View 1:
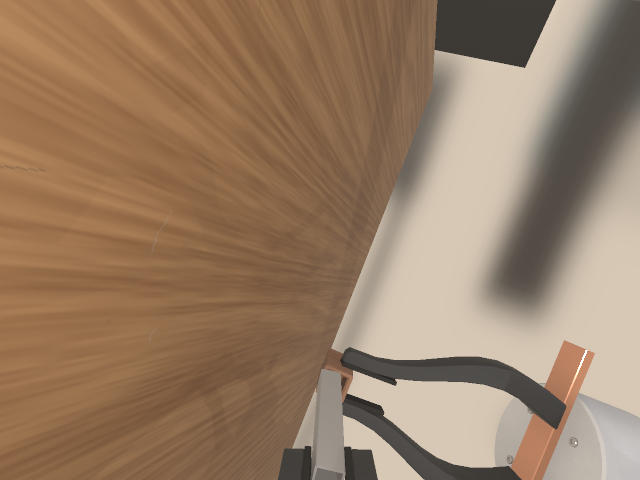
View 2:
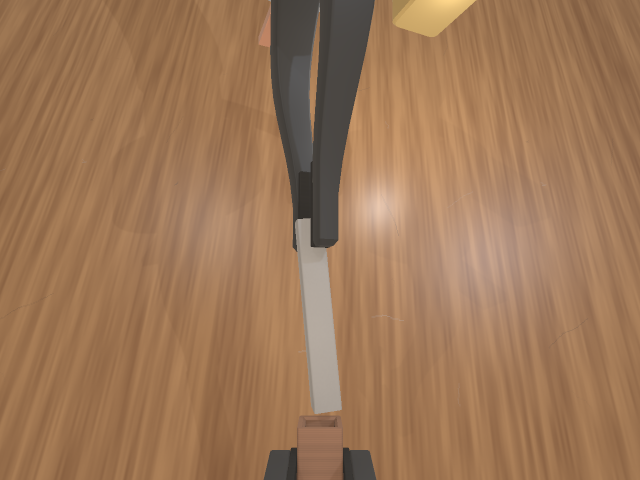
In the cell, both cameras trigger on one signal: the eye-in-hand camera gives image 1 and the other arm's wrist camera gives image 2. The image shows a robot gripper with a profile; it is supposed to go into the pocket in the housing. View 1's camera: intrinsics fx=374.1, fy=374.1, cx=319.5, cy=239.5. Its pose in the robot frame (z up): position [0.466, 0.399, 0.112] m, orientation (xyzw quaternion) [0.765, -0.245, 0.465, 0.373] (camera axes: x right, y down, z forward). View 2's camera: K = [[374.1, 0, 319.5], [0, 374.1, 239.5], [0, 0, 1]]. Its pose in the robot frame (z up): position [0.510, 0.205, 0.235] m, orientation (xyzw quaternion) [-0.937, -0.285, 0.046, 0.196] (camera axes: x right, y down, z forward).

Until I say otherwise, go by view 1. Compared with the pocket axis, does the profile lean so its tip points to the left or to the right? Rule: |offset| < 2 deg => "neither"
left

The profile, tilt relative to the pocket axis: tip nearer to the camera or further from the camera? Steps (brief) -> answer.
Tip at (329, 379)
50 mm back along its center line: (327, 443)
If it were straight, that would be at (322, 427)
The difference has a component of 15.4 px further from the camera
At about 2.71 px/mm, that's 15.4 / 2.71 = 5.7 mm
Its back end leans asin(5.7 / 50) = 7° that way, so its tip points nearer to the camera
=> nearer

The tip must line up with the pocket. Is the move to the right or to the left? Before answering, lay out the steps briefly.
Tip at (329, 379), pocket at (334, 384)
Gap along the axis ≈ 3.8 mm
Pushed straight in, it lands at (329, 377)
Its miss has a component of 5.6 px to the left
Scale that way ≈ 1.95 px/mm
Offset = 5.6 / 1.95 = 2.9 mm
=> right

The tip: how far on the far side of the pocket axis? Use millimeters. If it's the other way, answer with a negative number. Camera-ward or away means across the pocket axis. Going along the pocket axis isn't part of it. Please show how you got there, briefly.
View 1: tip at (329, 379), pocket at (334, 384)
View 2: tip at (326, 407), pocket at (319, 421)
Let g be the gap along the axis, d the offset away from view 1's camera, and s the offset to the right in view 1
s ≈ -2.9 mm
In view 1 it looks -1.7 mm out along the axis: 0.34 g + 0.94 d + 0.02 s = -1.7
In view 2 it looks 4.6 mm out along the axis: 0.96 g - 0.07 d - 0.25 s = 4.6
Solving: g = 3.8 mm, d = -3.1 mm
=> -3.1

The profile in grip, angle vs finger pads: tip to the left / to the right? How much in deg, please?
right, 1 deg

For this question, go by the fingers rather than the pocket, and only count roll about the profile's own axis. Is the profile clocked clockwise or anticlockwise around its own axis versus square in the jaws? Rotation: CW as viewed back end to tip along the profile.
clockwise

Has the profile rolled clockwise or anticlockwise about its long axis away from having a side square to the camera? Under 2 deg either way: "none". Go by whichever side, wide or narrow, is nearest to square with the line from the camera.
clockwise

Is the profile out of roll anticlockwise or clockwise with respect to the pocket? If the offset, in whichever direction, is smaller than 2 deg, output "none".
anticlockwise

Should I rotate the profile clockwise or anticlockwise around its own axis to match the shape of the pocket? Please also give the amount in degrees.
clockwise, 9 deg
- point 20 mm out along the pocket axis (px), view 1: (332, 400)
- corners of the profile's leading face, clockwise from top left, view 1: (321, 368), (340, 372), (336, 391), (317, 386)
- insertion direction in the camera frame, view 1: [0.07, 0.02, 1.00]
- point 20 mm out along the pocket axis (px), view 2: (319, 362)
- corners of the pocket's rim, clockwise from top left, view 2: (305, 417), (334, 417), (335, 426), (304, 426)
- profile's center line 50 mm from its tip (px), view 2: (313, 270)
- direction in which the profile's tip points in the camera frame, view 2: [0.09, 0.99, -0.10]
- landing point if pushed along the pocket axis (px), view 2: (326, 418)

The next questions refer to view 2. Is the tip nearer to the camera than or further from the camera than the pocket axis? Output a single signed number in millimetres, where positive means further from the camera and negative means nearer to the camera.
+3.6

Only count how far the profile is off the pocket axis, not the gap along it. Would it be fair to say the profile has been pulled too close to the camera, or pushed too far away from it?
pushed

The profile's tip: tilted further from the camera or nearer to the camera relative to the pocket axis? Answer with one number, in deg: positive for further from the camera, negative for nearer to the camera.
+5

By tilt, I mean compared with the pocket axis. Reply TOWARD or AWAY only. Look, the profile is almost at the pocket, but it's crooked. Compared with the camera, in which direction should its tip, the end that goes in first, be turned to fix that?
TOWARD
